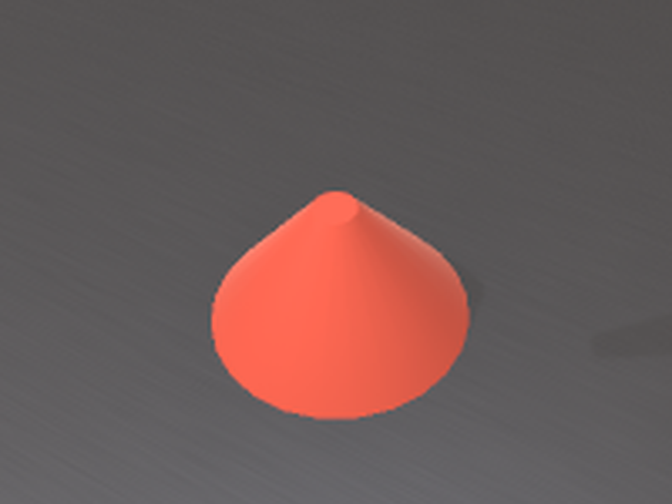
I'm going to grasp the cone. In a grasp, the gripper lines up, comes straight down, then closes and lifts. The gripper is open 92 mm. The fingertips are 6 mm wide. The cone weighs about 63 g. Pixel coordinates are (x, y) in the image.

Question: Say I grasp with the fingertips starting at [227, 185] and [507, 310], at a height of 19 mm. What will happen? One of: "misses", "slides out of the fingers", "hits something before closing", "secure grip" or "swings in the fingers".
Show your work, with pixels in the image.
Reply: Way in: clear.
The fingers overlap it by 21 mm from their tips.
They meet a corner or a slope.
That's too steep for friction to hold.
Answer: slides out of the fingers
